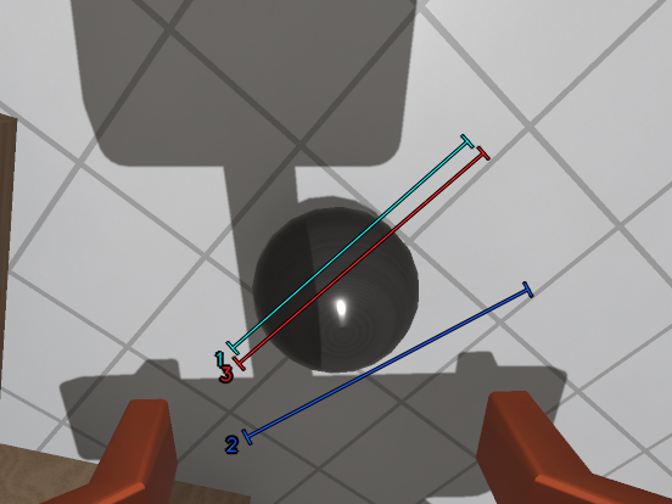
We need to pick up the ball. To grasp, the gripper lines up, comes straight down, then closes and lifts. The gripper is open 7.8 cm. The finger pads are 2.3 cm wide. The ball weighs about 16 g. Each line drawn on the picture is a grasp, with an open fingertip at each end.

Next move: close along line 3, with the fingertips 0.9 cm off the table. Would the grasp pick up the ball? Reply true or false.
true
